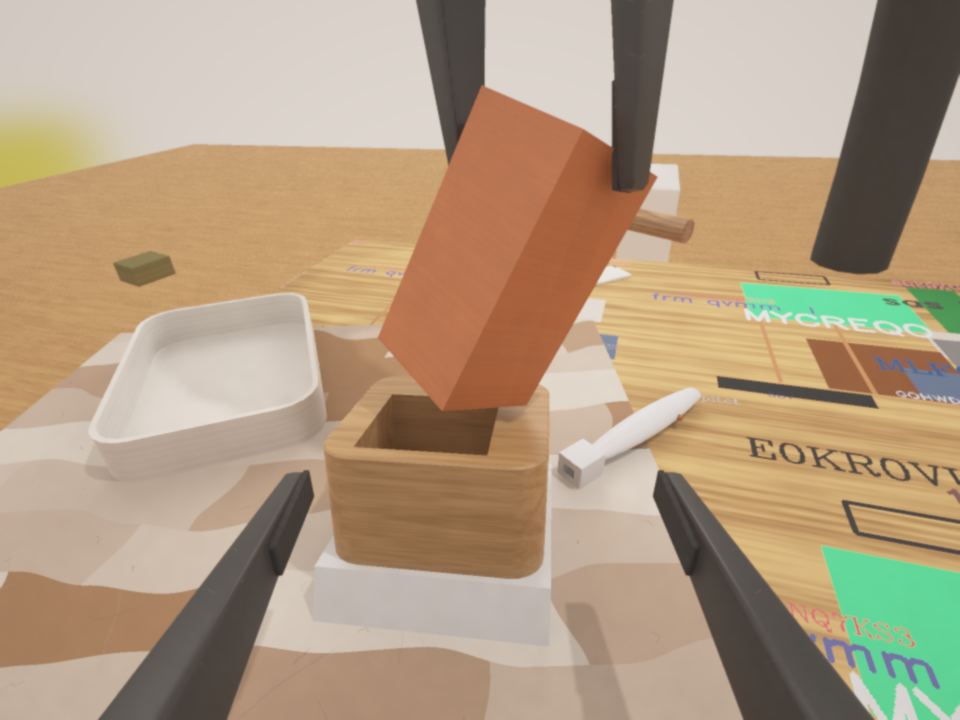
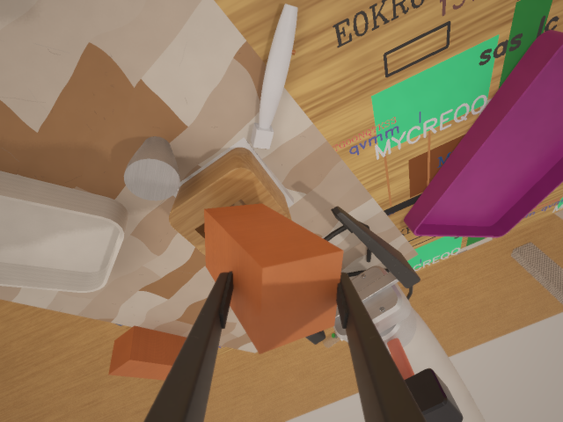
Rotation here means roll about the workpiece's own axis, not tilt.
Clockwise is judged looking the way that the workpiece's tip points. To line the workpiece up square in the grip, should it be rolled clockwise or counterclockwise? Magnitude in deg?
counterclockwise, 3°
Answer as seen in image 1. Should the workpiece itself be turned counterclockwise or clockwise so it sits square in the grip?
counterclockwise
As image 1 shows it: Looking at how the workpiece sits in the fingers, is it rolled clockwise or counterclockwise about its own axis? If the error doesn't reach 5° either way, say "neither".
neither
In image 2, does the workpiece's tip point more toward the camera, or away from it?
away
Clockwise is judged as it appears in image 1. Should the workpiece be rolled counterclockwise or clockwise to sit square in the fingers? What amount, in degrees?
counterclockwise, 3°
